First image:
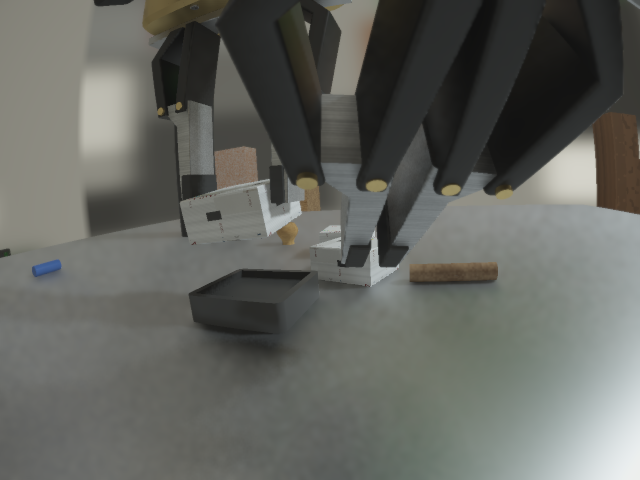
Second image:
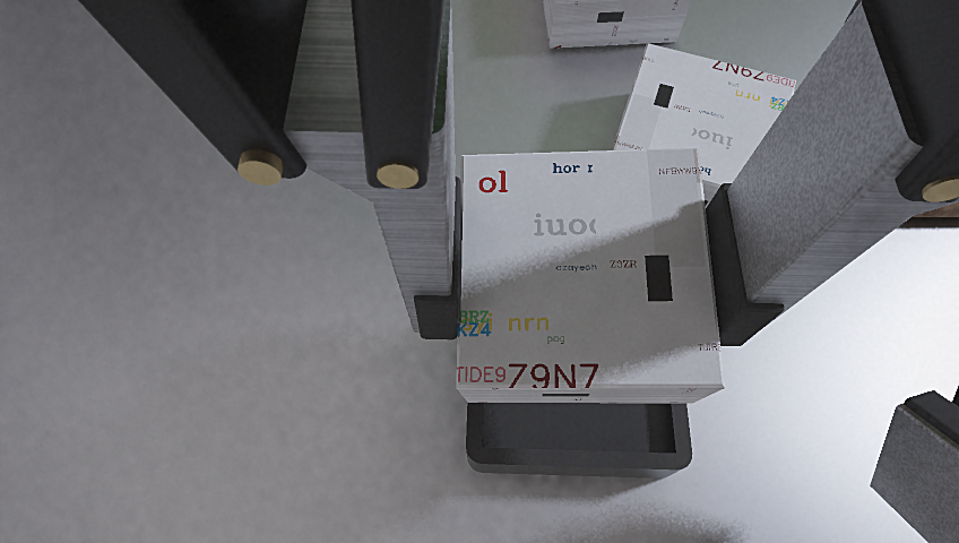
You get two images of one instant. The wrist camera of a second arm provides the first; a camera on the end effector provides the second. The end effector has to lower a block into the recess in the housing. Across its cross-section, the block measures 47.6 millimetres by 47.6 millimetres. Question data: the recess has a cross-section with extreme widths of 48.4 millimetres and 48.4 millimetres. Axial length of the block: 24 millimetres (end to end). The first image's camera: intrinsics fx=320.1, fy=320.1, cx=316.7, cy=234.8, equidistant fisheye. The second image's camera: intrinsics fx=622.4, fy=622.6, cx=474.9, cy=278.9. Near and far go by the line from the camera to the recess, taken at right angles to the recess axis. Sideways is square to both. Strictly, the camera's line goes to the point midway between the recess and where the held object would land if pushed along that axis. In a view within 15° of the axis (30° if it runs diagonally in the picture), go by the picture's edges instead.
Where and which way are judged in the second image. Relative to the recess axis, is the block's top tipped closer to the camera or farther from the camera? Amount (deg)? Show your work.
Lower end at (574, 296)
20 mm back along its center line: (581, 268)
If it were straight, that would be at (588, 256)
The difference has a component of 13.1 px closer to the camera
At about 4.5 px/mm, that's 13.1 / 4.5 = 2.9 mm
Its top leans asin(2.9 / 20) = 8° that way, so its lower end points farther from the camera
So: closer, 8°
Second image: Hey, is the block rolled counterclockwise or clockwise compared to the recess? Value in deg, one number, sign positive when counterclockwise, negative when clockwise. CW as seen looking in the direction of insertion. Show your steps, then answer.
Across its lower end, its midline runs from (472, 297) to (679, 295)
Matched to the recess, that would run from (472, 296) to (679, 296)
So it's rolled about 1° counterclockwise
So: 1
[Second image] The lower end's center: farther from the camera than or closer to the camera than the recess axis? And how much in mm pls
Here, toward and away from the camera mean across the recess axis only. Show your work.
The second image: lower end at (574, 296), recess at (575, 357)
The first image: lower end at (248, 229), recess at (255, 282)
Let g be the gap along the axis, d the offset away from the second image's camera, and s the offset to the right in the second image
s ≈ -5.3 mm
In the second image it looks 12.5 mm out along the axis: 0.34 g + 0.94 d + 0.04 s = 12.5
In the first image it looks 30.0 mm out along the axis: 0.96 g + 0.17 d - 0.22 s = 30.0
Solving: g = 29.5 mm, d = 2.8 mm
So: farther, 2.8 mm
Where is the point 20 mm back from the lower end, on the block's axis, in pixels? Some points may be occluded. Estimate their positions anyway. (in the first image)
(240, 194)
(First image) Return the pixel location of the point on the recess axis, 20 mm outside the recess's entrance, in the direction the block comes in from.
(252, 247)
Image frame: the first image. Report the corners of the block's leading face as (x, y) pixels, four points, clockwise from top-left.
(191, 245), (235, 222), (300, 214), (267, 237)
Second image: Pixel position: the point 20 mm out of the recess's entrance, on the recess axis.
(586, 331)
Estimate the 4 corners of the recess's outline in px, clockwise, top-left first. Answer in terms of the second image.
(486, 273), (658, 277), (676, 453), (481, 447)
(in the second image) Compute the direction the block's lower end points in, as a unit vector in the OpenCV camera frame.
[0.08, 0.31, 0.95]
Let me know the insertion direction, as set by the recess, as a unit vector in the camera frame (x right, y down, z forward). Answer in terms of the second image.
[0.01, 0.43, 0.90]
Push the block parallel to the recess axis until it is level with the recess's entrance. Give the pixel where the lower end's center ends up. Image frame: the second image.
(559, 340)
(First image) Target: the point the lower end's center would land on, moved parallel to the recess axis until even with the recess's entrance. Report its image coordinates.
(253, 279)
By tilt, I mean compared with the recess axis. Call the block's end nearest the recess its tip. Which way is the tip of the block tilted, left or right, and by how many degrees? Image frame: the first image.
Right, 7 degrees
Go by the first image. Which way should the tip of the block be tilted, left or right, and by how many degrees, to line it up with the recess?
Left, 7 degrees
